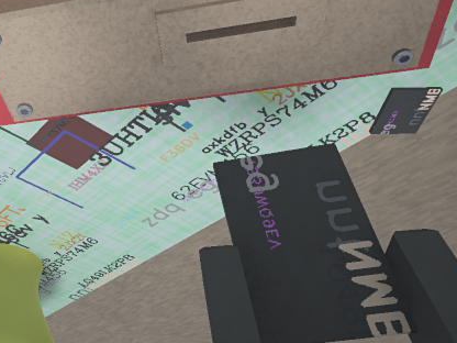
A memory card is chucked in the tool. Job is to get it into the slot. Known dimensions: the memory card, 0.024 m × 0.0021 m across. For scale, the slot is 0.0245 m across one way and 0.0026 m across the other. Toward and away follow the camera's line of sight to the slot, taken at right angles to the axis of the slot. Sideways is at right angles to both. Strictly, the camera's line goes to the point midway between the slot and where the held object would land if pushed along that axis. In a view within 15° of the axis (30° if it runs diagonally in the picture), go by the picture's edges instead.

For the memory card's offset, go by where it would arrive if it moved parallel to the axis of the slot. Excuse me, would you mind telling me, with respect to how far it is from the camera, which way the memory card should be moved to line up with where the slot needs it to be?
Nearer the camera

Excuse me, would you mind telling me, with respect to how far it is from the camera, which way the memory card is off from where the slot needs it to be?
Too far from the camera

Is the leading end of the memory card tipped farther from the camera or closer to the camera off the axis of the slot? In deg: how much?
Closer, 18.8 deg

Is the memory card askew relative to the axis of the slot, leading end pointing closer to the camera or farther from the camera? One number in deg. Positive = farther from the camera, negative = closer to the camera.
-18.8

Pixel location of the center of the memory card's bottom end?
(271, 154)

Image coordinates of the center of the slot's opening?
(240, 29)

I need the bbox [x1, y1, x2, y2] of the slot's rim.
[185, 15, 296, 42]

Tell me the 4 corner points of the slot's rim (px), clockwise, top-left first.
(185, 33), (296, 15), (295, 25), (186, 42)

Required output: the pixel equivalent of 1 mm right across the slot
4.6

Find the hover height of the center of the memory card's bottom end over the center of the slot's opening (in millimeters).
24.7 mm

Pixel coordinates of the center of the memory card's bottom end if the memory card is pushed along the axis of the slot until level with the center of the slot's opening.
(243, 78)
